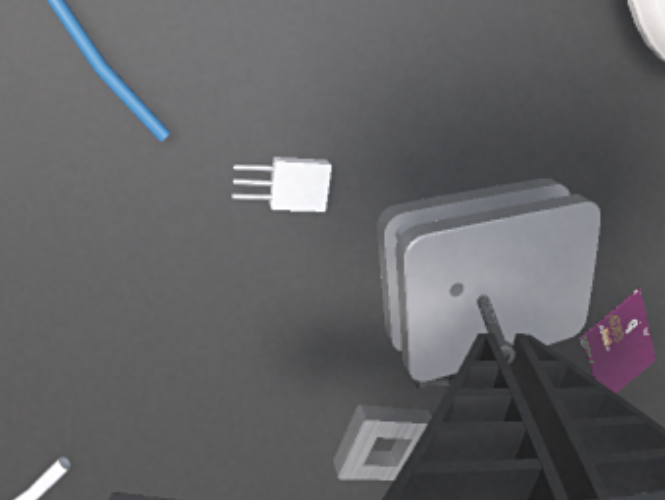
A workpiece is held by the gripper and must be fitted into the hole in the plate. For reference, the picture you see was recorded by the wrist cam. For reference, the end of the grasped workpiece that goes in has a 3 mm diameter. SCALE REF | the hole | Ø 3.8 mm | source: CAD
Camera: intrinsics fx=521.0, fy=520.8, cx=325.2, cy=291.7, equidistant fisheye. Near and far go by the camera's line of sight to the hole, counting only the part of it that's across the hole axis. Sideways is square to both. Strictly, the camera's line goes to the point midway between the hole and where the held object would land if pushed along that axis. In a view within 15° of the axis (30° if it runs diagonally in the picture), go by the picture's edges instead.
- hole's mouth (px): (456, 289)
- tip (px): (483, 300)
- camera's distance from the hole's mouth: 12.7 cm
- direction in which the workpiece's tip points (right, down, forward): [0.08, -0.47, 0.88]
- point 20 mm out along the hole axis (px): (496, 334)
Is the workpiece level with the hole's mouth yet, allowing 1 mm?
no
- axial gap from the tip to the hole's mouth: 8 mm
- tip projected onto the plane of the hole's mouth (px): (467, 283)
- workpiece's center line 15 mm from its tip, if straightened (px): (515, 335)
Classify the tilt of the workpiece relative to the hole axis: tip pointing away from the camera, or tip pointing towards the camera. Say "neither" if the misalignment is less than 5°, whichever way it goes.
away
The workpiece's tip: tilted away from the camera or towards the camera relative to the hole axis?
away
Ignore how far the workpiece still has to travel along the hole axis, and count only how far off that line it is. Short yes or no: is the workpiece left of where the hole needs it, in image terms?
No
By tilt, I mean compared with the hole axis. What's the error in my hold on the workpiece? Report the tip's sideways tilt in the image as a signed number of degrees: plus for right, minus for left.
12°
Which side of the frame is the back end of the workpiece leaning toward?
Left
